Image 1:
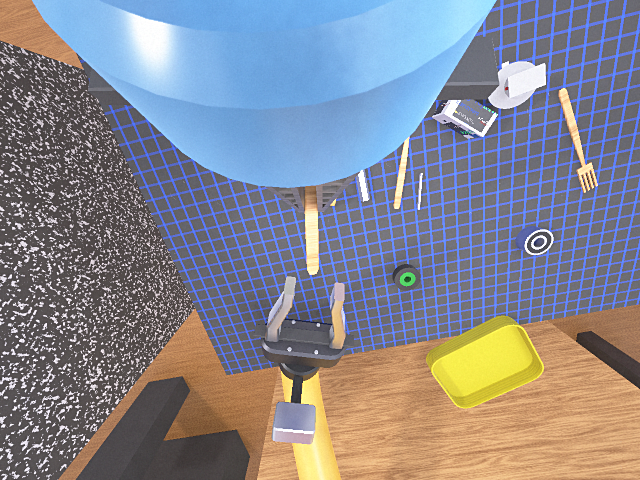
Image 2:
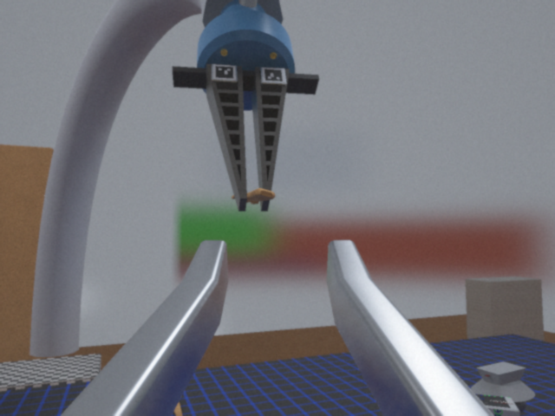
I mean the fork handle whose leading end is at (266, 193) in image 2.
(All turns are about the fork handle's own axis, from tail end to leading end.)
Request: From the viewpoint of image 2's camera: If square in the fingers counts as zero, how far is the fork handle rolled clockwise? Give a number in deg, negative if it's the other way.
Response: 14

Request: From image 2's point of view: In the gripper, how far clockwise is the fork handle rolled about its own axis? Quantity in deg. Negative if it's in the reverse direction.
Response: 14
